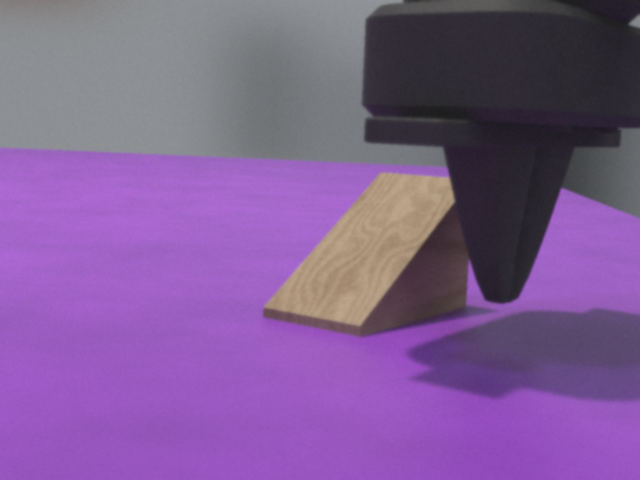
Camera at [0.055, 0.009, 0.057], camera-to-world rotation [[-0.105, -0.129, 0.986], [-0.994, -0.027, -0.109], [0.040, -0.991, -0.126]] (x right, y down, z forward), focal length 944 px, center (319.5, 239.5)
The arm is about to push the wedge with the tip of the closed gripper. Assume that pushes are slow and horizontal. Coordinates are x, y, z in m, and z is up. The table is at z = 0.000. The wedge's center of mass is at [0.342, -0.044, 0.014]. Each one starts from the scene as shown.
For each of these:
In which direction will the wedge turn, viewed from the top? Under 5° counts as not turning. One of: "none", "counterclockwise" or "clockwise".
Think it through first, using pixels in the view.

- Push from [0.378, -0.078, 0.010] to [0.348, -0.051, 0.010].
Center of mass: [387, 263]
Path: [461, 260] to [402, 272]
The line of the push goes through the center of mass.
That leaves almost no lever to turn it.
Answer: none

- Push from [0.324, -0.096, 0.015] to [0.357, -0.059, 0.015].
Center of mass: [387, 263]
Path: [569, 272] to [423, 252]
Looking along the push, its line passes 0.022 m right of the center of mass.
Pushing on the right turns it counterclockwise.
Answer: counterclockwise

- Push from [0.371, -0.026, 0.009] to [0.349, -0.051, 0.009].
Center of mass: [387, 263]
Path: [318, 264] to [402, 277]
Looking along the push, its line passes 0.010 m left of the center of mass.
Pushing on the left turns it clockwise.
Answer: clockwise
